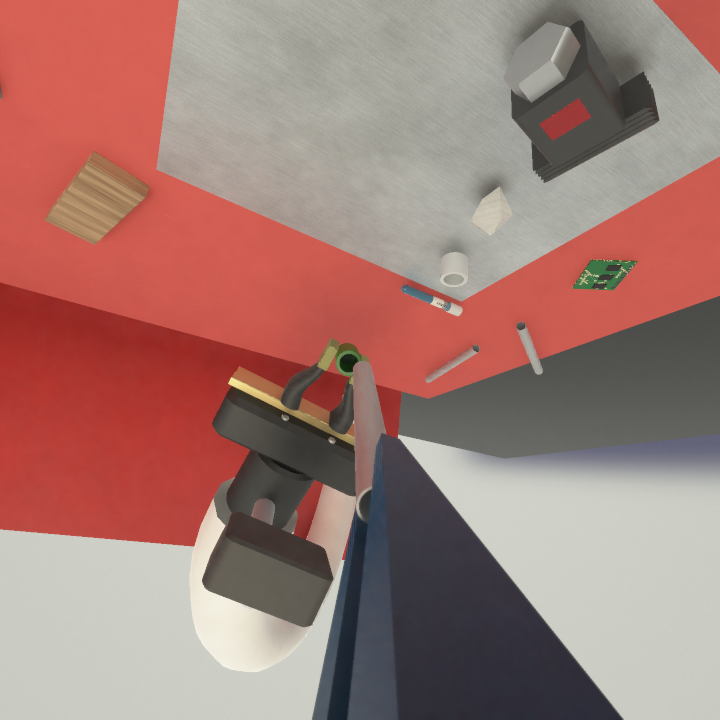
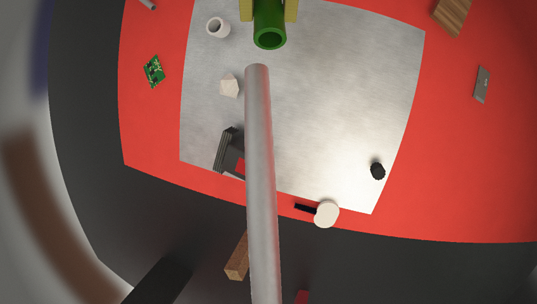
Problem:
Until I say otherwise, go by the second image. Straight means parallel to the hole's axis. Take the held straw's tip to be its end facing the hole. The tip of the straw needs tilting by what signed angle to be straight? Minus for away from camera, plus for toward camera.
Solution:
+3.0°
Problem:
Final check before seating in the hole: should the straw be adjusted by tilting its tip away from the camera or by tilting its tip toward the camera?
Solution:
It should be adjusted by tilting its tip 3.0° toward the camera.
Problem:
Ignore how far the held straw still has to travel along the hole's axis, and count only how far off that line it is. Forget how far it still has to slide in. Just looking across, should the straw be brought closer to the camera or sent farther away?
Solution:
closer
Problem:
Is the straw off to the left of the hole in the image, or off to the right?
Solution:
It's off to the left.
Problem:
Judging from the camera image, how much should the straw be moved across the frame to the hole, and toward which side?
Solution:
6.6 mm toward the right
